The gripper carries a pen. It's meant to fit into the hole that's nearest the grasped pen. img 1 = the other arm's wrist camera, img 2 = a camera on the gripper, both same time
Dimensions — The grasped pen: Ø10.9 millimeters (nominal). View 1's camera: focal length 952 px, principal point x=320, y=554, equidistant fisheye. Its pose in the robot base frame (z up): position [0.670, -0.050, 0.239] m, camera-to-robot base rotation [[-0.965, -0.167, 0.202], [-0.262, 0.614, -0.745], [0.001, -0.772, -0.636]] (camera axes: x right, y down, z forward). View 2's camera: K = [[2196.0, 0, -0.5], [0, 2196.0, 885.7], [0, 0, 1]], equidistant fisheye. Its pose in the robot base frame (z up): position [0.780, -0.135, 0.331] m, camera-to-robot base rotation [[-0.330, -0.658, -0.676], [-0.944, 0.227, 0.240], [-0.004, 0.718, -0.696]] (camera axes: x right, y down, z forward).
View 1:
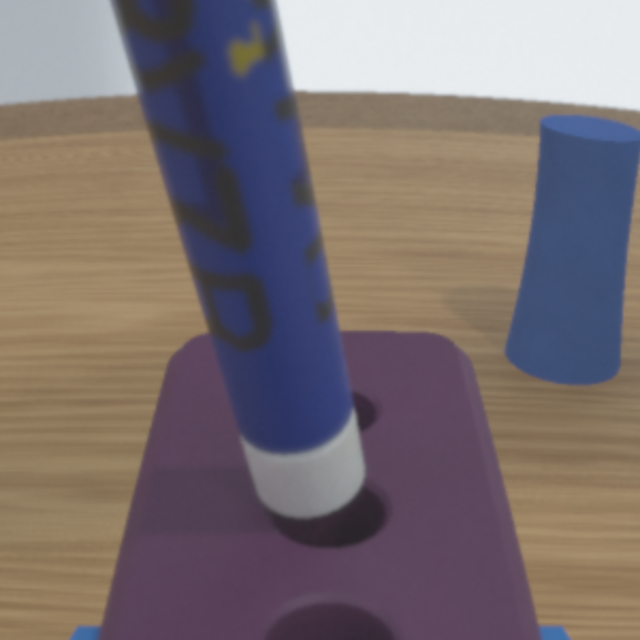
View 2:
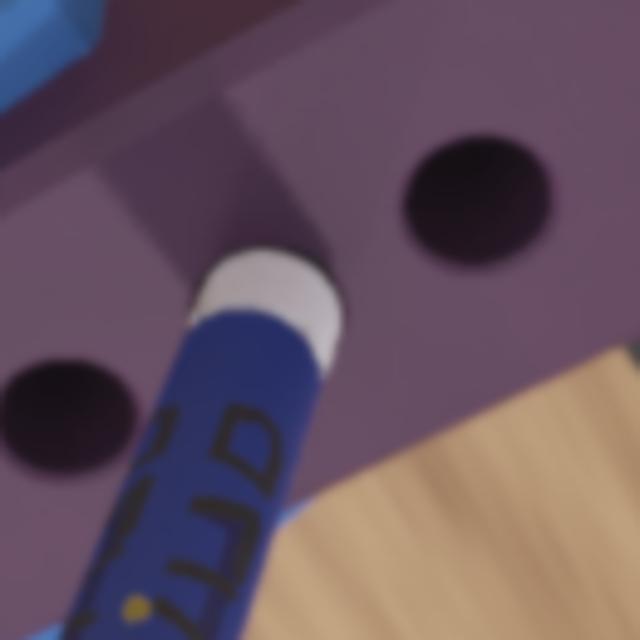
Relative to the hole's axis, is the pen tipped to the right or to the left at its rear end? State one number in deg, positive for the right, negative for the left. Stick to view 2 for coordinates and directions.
-14
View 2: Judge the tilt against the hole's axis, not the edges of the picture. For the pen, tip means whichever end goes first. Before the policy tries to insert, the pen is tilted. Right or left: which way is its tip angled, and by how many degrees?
Right, 14 degrees
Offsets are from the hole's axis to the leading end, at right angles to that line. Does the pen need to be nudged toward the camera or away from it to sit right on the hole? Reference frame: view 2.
Away from it
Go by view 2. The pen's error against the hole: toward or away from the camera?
Toward
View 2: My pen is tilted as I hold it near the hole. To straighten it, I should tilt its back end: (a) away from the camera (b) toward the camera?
a
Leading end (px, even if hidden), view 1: x=311, y=481
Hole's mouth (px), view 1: x=328, y=507
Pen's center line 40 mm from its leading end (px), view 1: x=223, y=121
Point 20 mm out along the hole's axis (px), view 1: x=329, y=329
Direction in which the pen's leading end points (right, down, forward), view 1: [0.15, 0.60, 0.78]
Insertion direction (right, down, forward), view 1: [0.00, 0.76, 0.65]
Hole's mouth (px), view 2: x=267, y=314
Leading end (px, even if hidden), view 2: x=272, y=307
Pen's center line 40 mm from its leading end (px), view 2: x=160, y=613
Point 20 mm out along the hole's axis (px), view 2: x=288, y=460
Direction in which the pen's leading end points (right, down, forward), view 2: [0.27, -0.69, 0.67]
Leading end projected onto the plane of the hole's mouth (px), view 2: x=269, y=292
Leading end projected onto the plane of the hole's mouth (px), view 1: x=311, y=499
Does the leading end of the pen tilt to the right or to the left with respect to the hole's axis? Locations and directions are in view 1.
Right
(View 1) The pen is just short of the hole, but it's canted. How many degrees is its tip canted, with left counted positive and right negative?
-9°
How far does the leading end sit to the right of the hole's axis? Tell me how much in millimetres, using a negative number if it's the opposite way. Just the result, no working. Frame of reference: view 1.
-1.7
